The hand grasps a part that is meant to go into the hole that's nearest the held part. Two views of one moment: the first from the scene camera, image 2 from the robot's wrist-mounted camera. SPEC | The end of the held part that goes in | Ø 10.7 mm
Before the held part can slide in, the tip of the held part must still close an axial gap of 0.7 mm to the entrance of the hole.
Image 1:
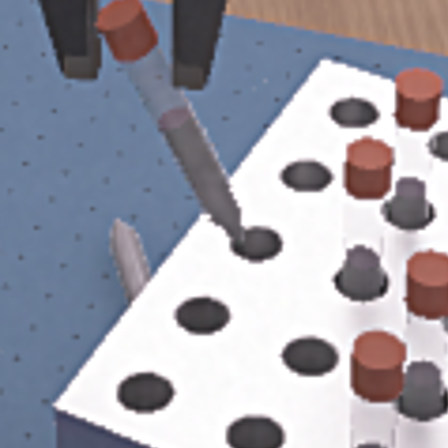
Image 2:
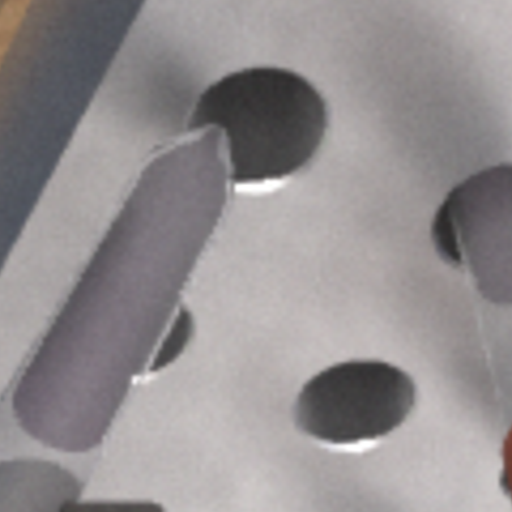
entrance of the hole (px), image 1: (256, 243)
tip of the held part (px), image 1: (239, 240)
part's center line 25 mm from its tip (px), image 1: (204, 173)
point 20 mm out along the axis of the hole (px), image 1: (257, 188)
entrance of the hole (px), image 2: (257, 131)
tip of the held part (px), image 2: (215, 134)
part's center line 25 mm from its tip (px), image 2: (134, 278)
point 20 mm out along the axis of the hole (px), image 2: (277, 255)
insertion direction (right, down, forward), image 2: [-0.03, -0.78, 0.62]
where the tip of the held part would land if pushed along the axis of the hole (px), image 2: (214, 130)
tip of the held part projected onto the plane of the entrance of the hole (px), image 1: (239, 241)

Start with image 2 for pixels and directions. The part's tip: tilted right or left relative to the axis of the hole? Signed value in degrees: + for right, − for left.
+22

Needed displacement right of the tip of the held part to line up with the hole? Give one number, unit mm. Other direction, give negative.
+4.4

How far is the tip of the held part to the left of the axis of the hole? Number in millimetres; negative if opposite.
+4.4

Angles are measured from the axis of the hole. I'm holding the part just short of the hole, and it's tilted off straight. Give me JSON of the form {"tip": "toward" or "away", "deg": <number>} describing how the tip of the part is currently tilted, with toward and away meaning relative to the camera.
{"tip": "away", "deg": 6}

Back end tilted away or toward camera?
toward

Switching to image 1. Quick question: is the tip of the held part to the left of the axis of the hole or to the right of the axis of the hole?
left

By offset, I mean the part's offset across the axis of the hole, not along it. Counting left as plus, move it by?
-4.6 mm
